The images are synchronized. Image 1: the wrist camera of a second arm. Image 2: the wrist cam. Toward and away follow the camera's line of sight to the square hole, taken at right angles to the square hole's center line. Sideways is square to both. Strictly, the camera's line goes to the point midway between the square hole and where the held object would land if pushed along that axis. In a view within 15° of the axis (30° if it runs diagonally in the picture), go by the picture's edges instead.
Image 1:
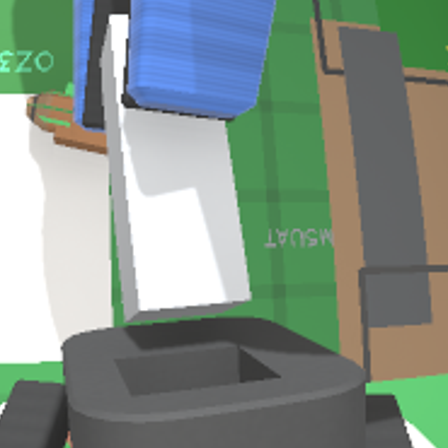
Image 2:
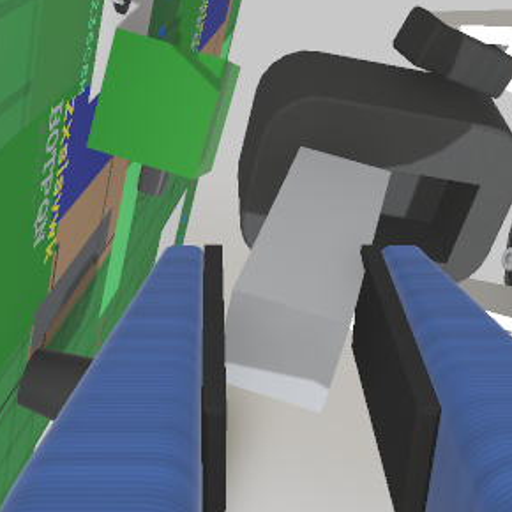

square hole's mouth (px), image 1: (191, 368)
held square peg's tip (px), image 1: (184, 312)
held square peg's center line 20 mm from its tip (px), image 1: (164, 148)
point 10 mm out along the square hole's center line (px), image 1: (184, 264)
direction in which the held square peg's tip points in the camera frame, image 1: [0.12, 0.97, -0.21]
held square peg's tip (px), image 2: (334, 198)
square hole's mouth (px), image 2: (418, 218)
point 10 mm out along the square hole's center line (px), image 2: (432, 258)
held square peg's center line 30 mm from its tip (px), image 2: (288, 324)
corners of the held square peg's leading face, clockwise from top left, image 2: (300, 146), (391, 171), (365, 248), (281, 224)
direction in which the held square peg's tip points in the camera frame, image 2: [0.28, -0.55, 0.79]
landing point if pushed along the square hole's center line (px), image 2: (331, 187)
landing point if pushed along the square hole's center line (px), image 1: (186, 338)
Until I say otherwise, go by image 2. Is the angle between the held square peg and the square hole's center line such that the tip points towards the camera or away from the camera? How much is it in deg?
away, 8.2°
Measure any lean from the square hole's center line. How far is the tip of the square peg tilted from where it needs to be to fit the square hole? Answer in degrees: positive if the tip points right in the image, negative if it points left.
+13.9°
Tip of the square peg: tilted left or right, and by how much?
Right by 13.9°
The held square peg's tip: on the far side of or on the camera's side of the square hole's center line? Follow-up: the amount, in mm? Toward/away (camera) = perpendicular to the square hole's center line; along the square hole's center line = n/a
camera's side, 8.9 mm
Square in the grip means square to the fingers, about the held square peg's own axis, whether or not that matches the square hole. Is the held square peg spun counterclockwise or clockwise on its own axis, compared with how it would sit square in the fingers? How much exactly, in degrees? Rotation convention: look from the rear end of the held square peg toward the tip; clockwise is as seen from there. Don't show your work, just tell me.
clockwise, 9.8°
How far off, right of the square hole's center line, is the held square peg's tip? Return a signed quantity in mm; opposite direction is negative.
-10.1
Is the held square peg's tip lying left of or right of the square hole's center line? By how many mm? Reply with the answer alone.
left, 10.1 mm
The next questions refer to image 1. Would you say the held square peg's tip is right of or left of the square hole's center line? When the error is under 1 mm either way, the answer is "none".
none
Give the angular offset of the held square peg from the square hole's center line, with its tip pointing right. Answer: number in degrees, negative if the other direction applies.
3.6
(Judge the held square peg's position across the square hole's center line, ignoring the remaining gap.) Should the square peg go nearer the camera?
Yes
